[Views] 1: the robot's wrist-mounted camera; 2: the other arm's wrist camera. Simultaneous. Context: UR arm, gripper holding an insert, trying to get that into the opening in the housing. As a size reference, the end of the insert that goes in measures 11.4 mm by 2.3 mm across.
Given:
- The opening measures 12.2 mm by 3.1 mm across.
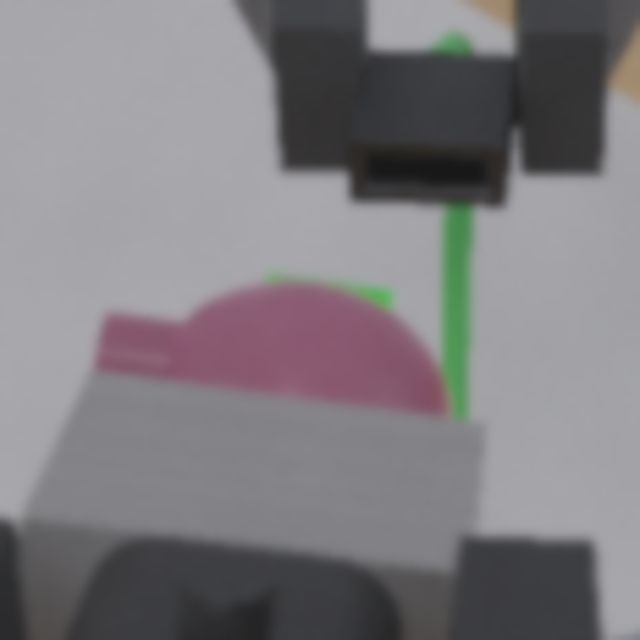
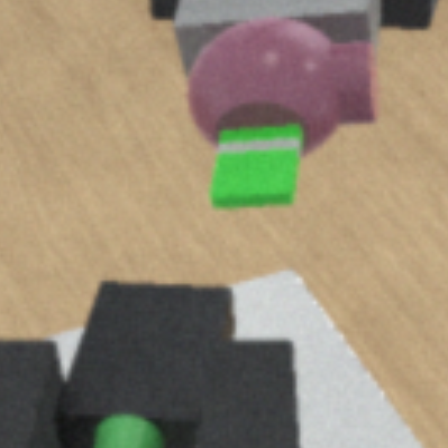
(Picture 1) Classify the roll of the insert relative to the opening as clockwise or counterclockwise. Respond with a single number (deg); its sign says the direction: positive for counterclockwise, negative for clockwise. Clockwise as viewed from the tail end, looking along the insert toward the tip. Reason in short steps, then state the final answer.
Across its tip, its midline runs from (271, 284) to (390, 300)
Matched to the opening, that would run from (271, 290) to (390, 294)
So it's rolled about 7° clockwise
Answer: -7
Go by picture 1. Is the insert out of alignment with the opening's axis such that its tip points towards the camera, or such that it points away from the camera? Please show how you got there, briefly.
Tip at (330, 292)
50 mm back along its center line: (263, 549)
If it were straight, that would be at (250, 606)
The difference has a component of 56.4 px towards the camera
At about 11.31 px/mm, that's 56.4 / 11.31 = 5.0 mm
Its tail end leans asin(5.0 / 50) = 6° that way, so its tip points away from the camera
Answer: away
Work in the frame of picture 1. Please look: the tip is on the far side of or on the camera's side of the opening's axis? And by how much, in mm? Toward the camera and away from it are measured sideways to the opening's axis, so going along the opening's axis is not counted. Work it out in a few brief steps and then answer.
Picture 1: tip at (330, 292), opening at (426, 174)
Picture 2: tip at (251, 201), opening at (169, 304)
Let g be the gap along the axis, d the offset away from picture 1's camera, and s the offset to the right in picture 1
s ≈ -6.3 mm
In picture 1 it looks 12.1 mm out along the axis: 0.41 g + 0.91 d + 0.03 s = 12.1
In picture 2 it looks 16.8 mm out along the axis: 0.64 g - 0.65 d - 0.4 s = 16.8
Solving: g = 24.7 mm, d = 2.4 mm
Answer: far side, 2.4 mm
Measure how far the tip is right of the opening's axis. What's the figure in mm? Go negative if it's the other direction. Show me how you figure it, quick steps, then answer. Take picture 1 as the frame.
Tip at (330, 292), opening at (426, 174)
Gap along the axis ≈ 24.5 mm
Pushed straight in, it lands at (359, 180)
Its miss has a component of 64.4 px left
Scale that way ≈ 10.19 px/mm
Offset = 64.4 / 10.19 = 6.3 mm
Answer: -6.3
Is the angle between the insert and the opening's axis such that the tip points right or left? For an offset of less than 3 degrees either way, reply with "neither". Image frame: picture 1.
neither
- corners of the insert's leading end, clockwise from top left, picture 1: (271, 272), (391, 289), (389, 311), (270, 295)
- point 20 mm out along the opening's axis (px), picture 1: (409, 264)
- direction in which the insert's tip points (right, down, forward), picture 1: [-0.03, -0.54, 0.84]
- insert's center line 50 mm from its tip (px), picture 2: (283, 3)
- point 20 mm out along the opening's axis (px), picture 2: (196, 212)
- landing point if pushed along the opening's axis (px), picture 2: (224, 312)
